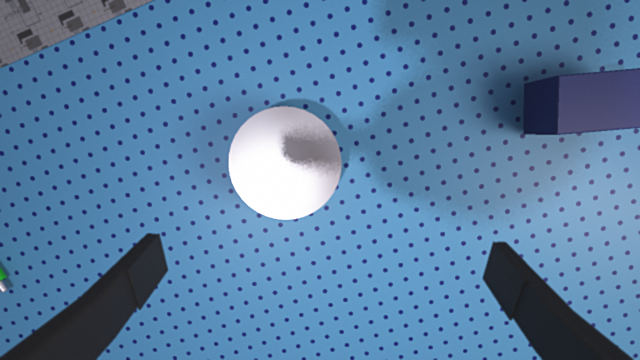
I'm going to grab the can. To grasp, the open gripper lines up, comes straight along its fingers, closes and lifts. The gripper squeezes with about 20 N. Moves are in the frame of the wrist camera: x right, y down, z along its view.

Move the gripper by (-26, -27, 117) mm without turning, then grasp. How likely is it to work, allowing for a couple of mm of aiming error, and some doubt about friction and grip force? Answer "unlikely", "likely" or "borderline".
unlikely

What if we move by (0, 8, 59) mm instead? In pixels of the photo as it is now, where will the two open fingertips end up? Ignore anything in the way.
(220, 242) and (426, 247)

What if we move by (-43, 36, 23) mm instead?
(89, 324) and (352, 332)

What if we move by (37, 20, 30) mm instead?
(281, 281) and (533, 288)

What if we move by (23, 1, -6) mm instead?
(225, 259) and (567, 267)

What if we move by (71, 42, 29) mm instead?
(360, 332) and (616, 340)

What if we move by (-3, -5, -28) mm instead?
(97, 257) and (537, 268)

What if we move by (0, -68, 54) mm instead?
(216, 97) and (430, 100)

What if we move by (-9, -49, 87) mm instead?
(219, 140) and (395, 144)
